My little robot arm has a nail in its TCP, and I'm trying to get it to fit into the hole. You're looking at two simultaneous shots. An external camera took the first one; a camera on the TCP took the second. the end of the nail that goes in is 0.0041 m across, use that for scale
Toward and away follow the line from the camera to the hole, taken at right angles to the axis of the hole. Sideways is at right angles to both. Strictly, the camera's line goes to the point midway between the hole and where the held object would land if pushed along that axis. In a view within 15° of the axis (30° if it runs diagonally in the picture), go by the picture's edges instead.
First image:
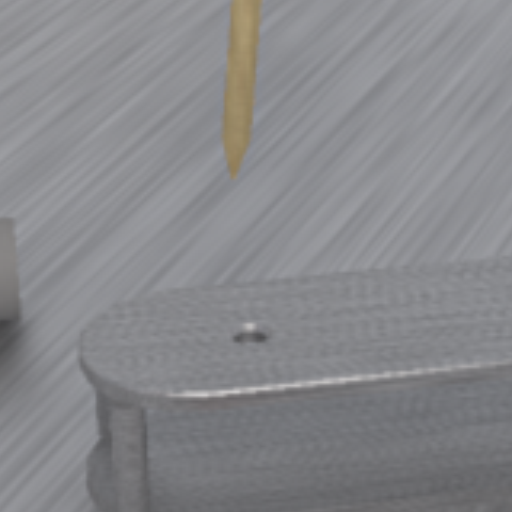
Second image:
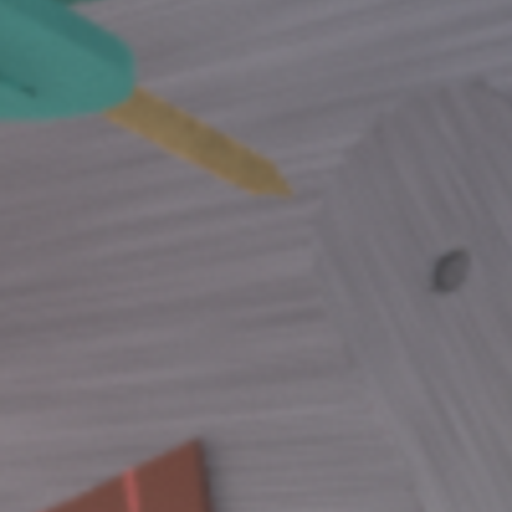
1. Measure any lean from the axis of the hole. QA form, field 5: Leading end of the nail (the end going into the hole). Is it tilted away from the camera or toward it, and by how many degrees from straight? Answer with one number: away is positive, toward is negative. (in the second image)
5.4°
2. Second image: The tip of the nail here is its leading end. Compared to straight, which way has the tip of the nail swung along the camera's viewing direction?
Away from the camera
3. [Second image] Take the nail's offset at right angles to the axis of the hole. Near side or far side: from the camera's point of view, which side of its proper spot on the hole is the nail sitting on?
Far side
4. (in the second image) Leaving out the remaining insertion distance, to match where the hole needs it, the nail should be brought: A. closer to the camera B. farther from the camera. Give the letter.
A
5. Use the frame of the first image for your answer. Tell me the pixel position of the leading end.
[233, 179]
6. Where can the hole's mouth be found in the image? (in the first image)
[250, 333]
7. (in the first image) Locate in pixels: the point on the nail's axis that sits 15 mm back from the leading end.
[240, 77]
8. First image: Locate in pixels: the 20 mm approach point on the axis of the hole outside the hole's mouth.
[247, 208]
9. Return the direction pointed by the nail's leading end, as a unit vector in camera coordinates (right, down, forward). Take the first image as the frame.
[-0.09, 0.91, 0.40]
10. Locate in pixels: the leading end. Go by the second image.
[291, 193]
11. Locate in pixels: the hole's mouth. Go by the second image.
[446, 268]
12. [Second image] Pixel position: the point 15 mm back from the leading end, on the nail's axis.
[213, 151]
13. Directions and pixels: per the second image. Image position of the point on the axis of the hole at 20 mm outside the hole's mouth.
[355, 209]
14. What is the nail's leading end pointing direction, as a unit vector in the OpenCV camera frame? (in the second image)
[0.57, 0.10, 0.82]
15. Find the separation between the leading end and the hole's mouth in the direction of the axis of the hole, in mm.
26.4 mm
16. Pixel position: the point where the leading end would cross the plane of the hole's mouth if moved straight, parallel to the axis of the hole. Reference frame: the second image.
[416, 271]
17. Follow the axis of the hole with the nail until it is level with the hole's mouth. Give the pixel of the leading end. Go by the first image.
[237, 346]
